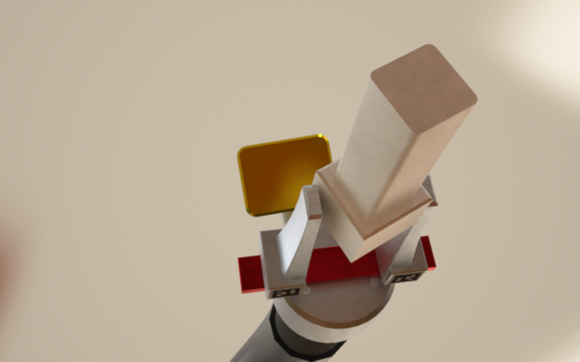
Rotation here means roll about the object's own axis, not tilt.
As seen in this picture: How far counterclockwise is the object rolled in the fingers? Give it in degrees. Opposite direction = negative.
24
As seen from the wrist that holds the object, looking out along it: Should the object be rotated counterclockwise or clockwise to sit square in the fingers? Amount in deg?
Counterclockwise, 24 degrees
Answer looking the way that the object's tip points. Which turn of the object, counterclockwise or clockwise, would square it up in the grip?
Counterclockwise
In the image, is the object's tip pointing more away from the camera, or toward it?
Toward
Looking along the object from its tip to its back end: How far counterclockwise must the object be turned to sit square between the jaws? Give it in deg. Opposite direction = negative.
-24
